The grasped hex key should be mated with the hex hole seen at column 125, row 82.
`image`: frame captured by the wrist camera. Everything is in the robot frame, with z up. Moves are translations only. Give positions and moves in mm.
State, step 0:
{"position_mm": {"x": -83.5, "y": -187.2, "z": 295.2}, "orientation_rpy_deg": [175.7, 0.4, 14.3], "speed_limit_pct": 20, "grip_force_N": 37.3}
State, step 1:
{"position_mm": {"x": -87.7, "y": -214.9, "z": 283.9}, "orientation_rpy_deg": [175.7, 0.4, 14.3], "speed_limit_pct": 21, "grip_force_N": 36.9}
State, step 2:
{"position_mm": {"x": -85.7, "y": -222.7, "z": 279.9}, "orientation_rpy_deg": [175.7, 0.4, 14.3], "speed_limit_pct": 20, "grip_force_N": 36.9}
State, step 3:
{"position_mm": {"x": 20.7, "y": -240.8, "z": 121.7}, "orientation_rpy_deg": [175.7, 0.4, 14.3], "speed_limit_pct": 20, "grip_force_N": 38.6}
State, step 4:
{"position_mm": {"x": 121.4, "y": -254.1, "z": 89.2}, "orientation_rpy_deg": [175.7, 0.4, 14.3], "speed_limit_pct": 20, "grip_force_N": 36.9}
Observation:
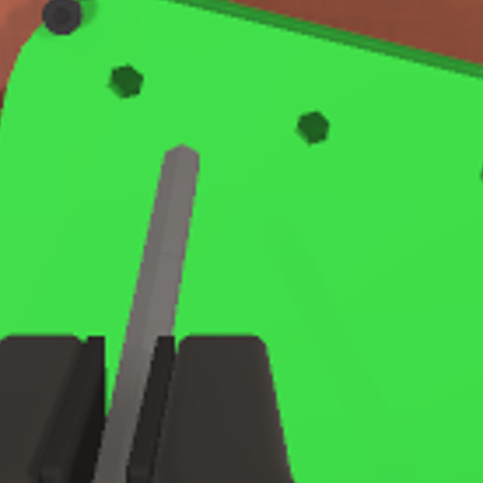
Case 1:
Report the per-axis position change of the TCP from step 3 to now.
{"x": 100.7, "y": -13.3, "z": -32.5}
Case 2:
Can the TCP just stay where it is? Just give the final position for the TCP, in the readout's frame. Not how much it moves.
{"x": 121.4, "y": -254.1, "z": 89.2}
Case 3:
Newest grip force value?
36.9 N
